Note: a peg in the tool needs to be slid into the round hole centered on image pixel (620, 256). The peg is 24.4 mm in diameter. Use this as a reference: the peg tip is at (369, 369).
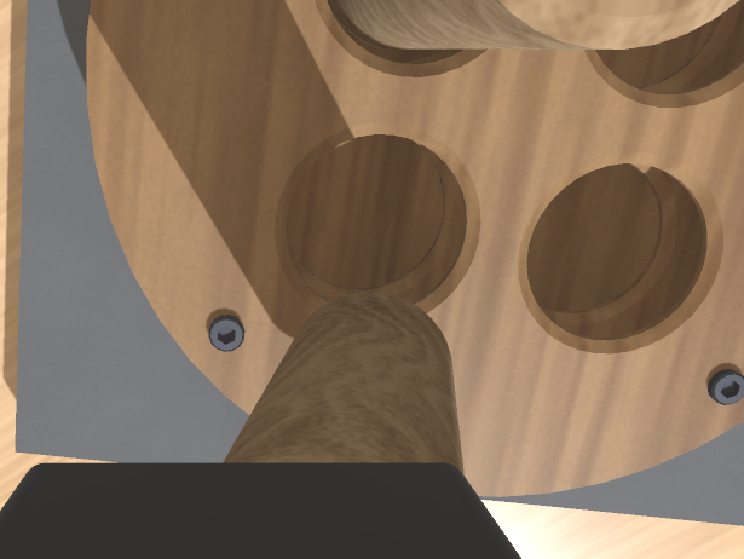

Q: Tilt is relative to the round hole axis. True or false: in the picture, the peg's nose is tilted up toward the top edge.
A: False
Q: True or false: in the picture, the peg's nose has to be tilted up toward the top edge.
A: True
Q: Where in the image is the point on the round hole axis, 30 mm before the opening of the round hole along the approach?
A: (709, 306)
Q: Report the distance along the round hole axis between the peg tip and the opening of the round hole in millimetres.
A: 13 mm
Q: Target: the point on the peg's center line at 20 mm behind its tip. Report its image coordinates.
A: (361, 409)
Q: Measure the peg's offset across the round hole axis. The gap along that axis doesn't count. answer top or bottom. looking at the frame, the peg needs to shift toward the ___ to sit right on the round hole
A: top
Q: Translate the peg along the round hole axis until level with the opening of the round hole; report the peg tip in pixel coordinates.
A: (359, 343)
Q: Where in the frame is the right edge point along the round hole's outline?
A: (710, 256)
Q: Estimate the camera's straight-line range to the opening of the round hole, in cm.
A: 16.0 cm
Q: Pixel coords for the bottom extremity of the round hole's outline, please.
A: (607, 343)
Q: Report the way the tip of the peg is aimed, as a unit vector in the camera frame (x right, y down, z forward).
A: [0.18, -0.29, 0.94]
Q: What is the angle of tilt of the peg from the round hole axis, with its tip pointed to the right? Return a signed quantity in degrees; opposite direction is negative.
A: +11
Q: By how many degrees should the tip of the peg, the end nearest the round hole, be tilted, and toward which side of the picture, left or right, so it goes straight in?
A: 11° to the left
